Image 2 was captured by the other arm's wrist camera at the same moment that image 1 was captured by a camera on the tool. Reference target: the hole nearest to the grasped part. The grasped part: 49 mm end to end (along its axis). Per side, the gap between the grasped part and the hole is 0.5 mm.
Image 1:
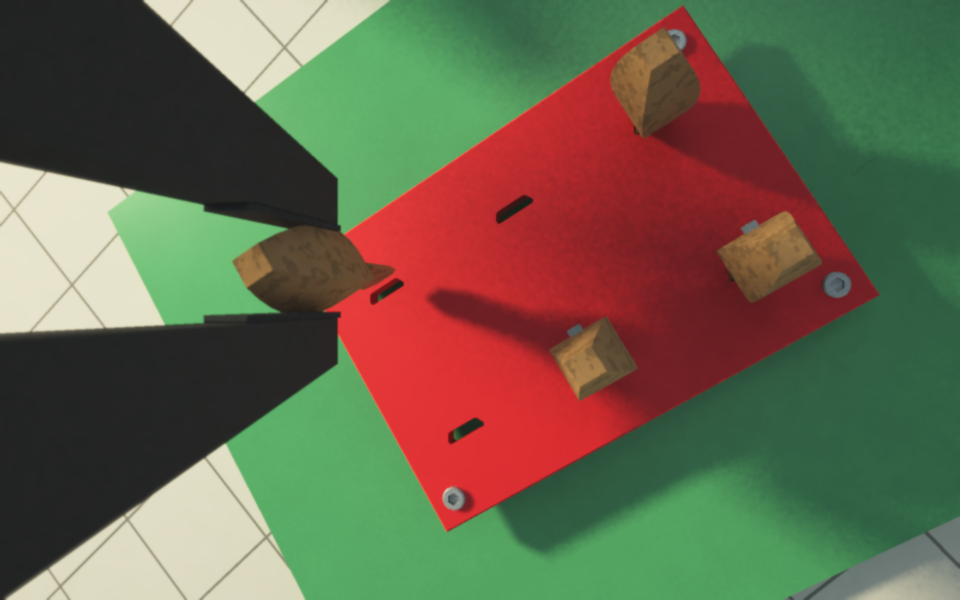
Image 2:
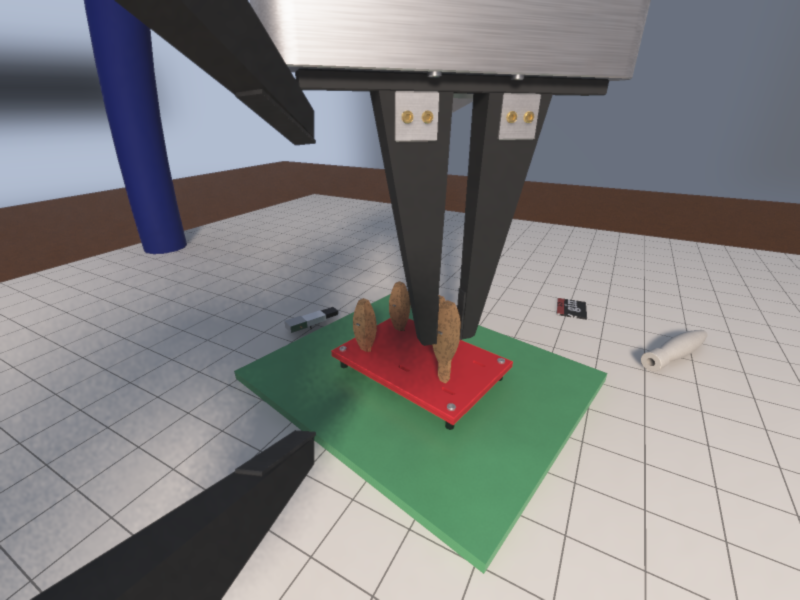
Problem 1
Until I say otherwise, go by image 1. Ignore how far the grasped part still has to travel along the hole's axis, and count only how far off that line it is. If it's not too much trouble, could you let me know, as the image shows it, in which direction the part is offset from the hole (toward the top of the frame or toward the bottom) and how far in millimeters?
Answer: Toward the top of the frame, 3 mm
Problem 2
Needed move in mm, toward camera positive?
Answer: -2 mm
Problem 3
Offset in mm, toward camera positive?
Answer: 2 mm
